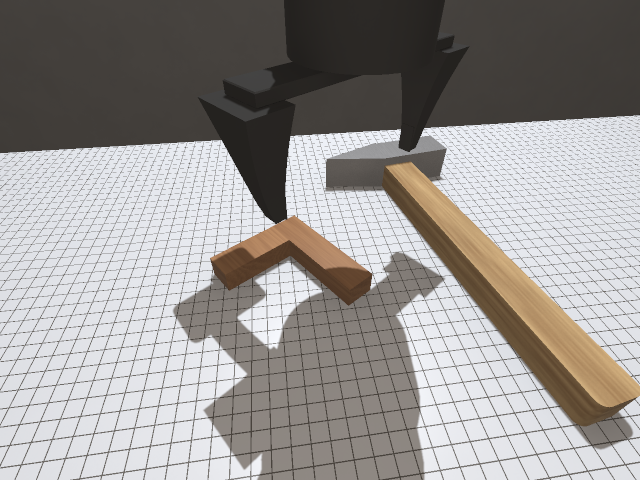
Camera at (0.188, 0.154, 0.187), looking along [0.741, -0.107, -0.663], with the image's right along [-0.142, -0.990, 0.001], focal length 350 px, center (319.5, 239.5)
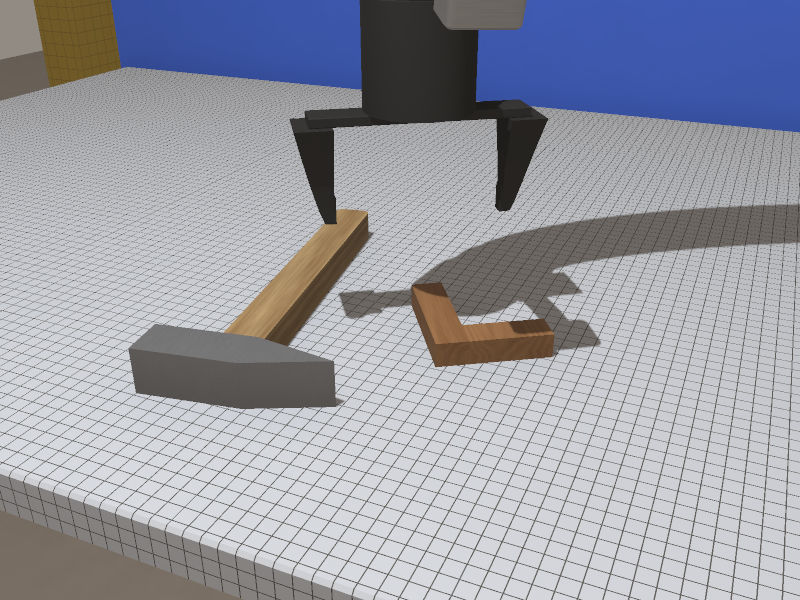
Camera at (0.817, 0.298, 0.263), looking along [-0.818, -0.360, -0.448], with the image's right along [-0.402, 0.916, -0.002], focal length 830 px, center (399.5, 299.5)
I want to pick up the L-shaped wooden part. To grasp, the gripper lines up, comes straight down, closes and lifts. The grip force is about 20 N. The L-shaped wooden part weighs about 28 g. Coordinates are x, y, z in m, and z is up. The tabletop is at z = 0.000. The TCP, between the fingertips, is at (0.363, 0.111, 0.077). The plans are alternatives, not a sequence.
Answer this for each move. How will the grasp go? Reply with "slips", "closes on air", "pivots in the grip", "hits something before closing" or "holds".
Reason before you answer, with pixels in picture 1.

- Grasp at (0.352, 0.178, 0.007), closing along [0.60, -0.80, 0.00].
Open fingertips: (180, 329) and (305, 246)
Their height above the table: 0.007 m
Way in: a finger hits the L-shaped wooden part at (301, 234).
Answer: hits something before closing

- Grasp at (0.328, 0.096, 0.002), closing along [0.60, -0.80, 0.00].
Open fingertips: (320, 352) and (419, 262)
Their height above the table: 0.002 m
Way in: clear.
Between the pads: nothing. They close 0.006 m to the side of it.
Answer: closes on air

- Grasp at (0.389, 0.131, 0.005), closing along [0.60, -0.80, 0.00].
Open fingertips: (258, 278) and (355, 213)
Their height above the table: 0.005 m
Way in: clear.
The fingers overlap it by 0.011 m from their tips.
Width at the pads: 0.020 m
Once gripped, the pads press on it head-on.
Weight: about 28 g
Center of mass: (293, 256), 0.015 m horizontally from the middle of where it's gripped
The pads can hold that.
Answer: holds

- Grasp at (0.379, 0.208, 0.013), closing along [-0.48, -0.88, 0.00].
Open fingertips: (149, 237) and (273, 272)
Their height above the table: 0.013 m
Way in: clear.
The fingers overlap it by 0.003 m from their tips.
They meet a corner or a slope.
That's too steep for friction to hold.
Answer: slips

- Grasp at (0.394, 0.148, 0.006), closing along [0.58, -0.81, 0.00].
Open fingertips: (233, 273) and (337, 211)
Their height above the table: 0.006 m
Way in: a finger hits the L-shaped wooden part at (234, 266).
Answer: hits something before closing
